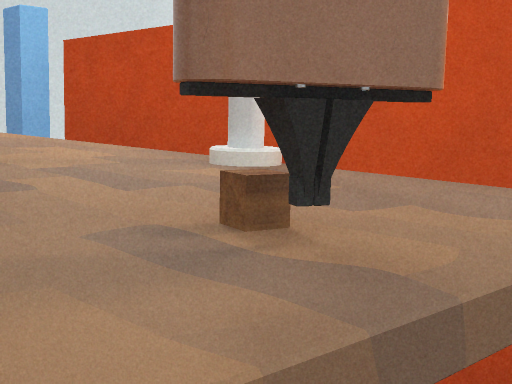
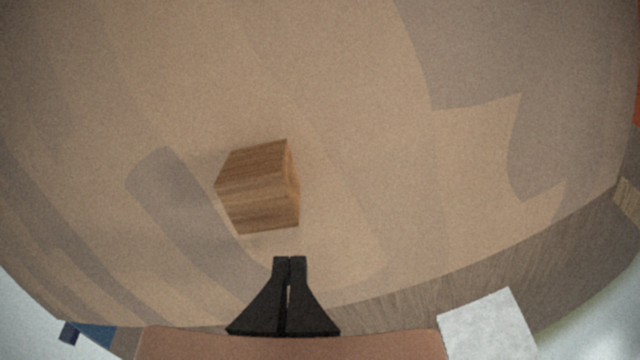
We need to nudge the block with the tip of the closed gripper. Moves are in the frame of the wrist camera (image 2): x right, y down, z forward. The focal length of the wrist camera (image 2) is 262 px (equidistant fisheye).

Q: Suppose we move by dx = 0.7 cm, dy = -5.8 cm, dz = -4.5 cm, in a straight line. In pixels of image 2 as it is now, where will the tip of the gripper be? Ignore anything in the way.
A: [293, 153]

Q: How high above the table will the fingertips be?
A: 2.5 cm

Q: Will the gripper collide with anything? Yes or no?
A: Yes
